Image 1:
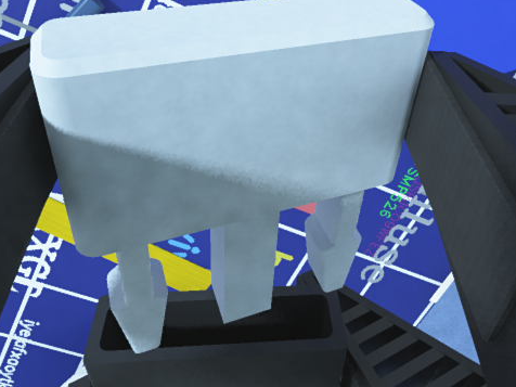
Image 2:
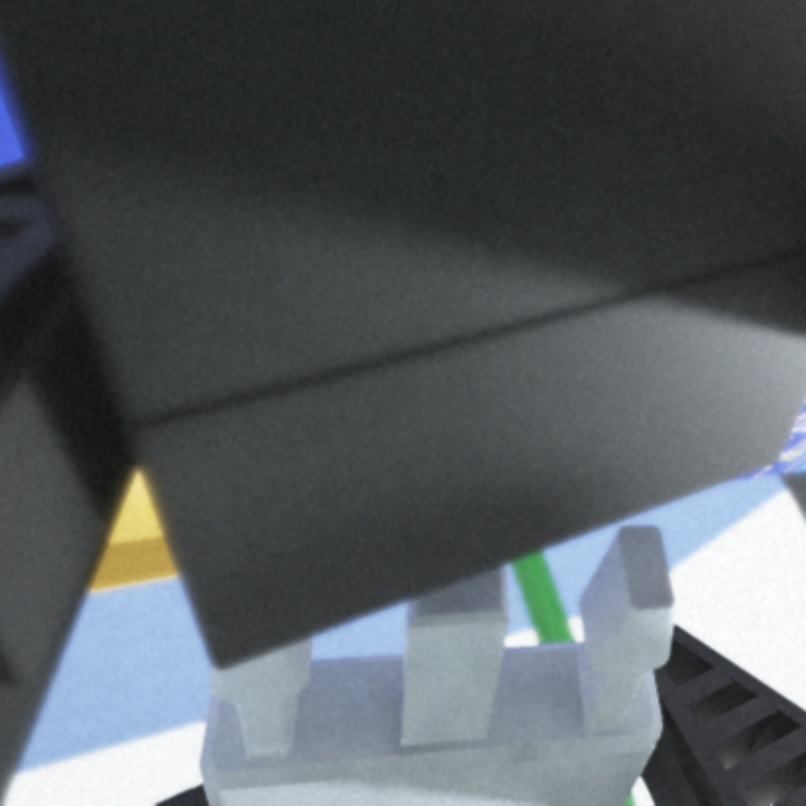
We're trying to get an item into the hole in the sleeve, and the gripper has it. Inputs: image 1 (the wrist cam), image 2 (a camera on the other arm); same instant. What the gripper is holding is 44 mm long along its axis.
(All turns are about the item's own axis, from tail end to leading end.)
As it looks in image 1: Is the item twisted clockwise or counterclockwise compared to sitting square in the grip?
counterclockwise
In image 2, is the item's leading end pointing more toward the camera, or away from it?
toward
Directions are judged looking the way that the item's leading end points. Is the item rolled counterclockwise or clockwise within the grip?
counterclockwise
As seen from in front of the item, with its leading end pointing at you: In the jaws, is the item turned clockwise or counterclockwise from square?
clockwise
